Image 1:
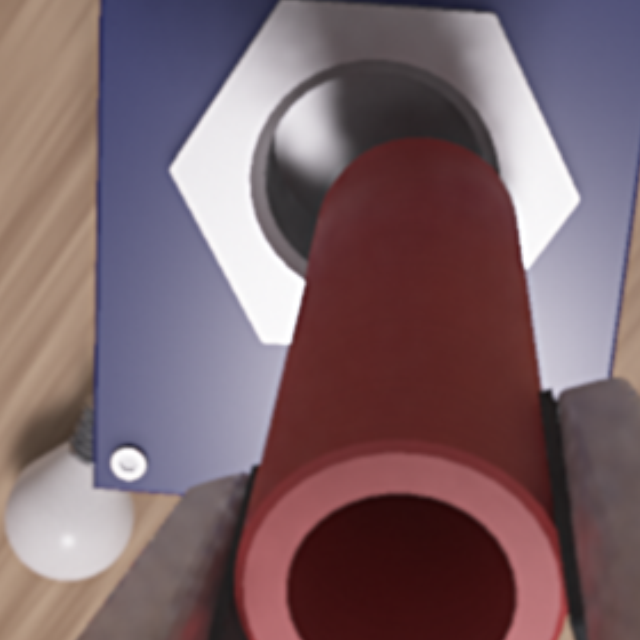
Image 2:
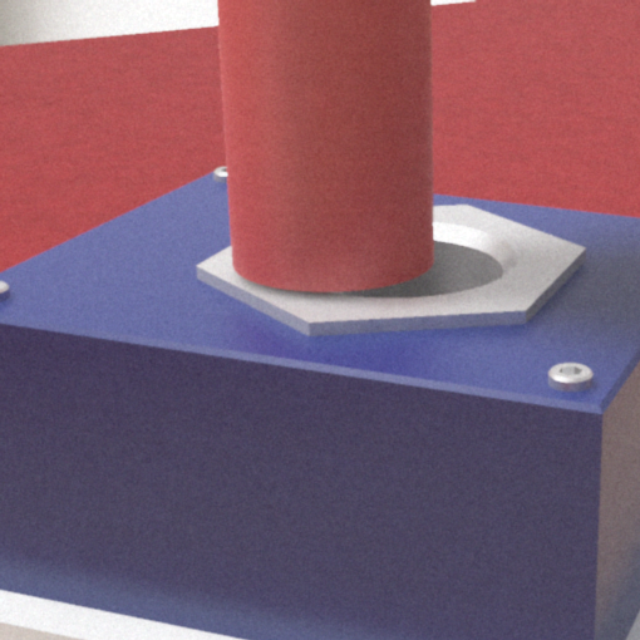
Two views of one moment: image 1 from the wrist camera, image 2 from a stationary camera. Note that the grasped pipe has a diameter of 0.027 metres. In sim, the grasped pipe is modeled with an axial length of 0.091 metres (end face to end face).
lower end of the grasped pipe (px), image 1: [418, 236]
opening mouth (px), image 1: [374, 184]
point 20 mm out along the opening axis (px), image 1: [372, 230]
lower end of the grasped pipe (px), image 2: [334, 260]
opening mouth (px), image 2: [397, 256]
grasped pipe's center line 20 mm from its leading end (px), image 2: [329, 115]
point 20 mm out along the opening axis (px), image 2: [394, 115]
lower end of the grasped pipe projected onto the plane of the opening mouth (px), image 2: [334, 265]
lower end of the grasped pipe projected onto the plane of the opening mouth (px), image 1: [418, 234]

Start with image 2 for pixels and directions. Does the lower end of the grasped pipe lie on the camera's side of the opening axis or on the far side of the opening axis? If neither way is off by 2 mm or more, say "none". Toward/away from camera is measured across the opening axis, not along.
camera's side

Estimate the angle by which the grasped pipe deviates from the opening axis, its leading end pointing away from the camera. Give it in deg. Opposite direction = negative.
-2

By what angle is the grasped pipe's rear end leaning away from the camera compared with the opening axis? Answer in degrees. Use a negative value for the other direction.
2

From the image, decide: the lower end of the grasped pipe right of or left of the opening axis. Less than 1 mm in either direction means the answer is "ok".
left

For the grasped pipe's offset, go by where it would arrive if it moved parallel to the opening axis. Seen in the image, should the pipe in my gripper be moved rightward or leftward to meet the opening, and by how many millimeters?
Rightward, 8.6 mm
